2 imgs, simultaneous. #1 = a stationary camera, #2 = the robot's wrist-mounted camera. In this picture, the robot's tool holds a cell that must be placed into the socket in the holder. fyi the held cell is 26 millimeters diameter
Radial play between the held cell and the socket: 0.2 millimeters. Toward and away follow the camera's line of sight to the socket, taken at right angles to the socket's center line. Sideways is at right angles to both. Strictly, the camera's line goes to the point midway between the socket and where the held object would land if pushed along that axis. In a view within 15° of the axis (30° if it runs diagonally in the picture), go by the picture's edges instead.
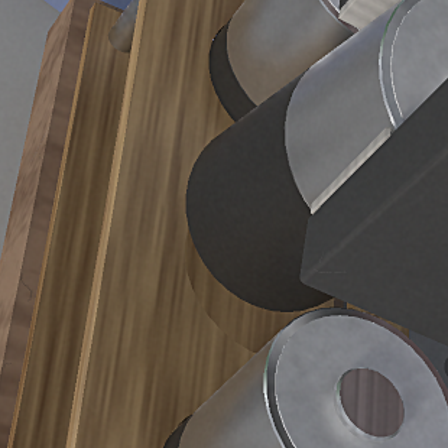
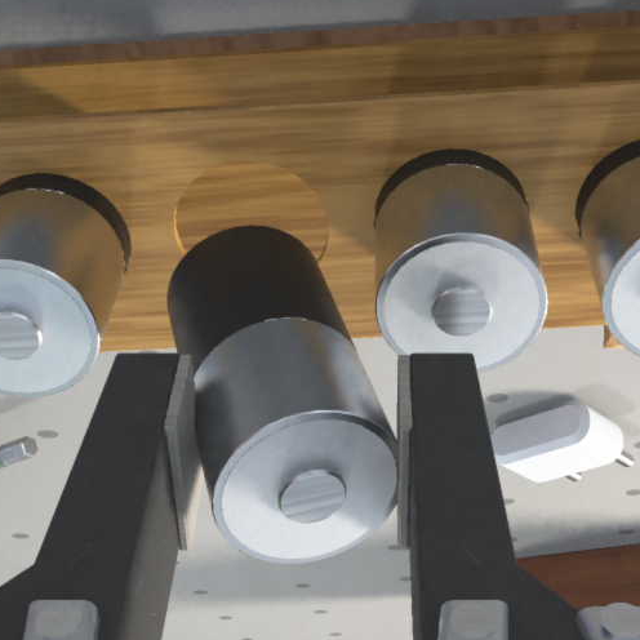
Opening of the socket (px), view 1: (271, 275)
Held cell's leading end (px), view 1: (275, 216)
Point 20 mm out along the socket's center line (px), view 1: (346, 200)
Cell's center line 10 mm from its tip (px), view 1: (311, 194)
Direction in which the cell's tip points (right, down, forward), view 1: [-0.50, 0.31, 0.81]
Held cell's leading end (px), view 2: (245, 293)
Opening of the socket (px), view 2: (251, 229)
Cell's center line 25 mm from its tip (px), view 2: (274, 380)
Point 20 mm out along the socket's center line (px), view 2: (240, 294)
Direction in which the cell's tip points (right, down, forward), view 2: [-0.26, -0.52, 0.82]
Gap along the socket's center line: 11.1 mm
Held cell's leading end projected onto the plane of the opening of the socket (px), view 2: (251, 258)
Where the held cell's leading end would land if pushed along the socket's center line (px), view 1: (235, 257)

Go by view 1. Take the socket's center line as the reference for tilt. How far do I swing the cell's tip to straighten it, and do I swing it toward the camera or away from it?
13°, toward the camera

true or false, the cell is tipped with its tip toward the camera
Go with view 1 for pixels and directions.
false

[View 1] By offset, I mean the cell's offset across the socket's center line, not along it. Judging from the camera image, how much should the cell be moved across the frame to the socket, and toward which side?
5.2 mm toward the right

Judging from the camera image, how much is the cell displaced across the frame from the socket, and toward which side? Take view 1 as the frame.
5.2 mm toward the left
